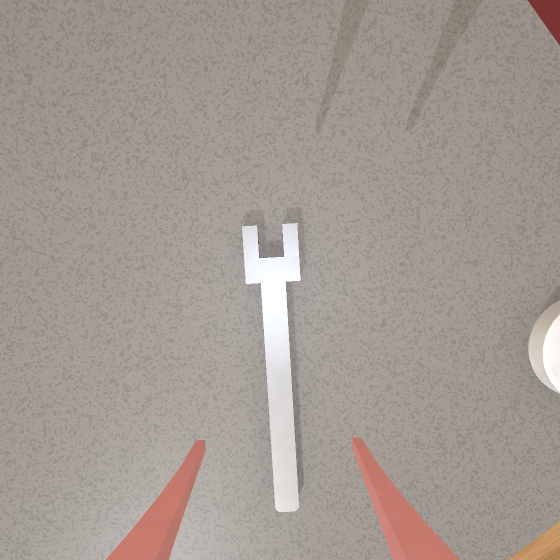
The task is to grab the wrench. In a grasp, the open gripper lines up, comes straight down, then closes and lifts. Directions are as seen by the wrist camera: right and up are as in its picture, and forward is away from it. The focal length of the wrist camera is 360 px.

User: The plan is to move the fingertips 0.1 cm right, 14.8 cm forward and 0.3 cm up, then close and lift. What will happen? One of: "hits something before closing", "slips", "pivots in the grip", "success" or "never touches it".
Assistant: success
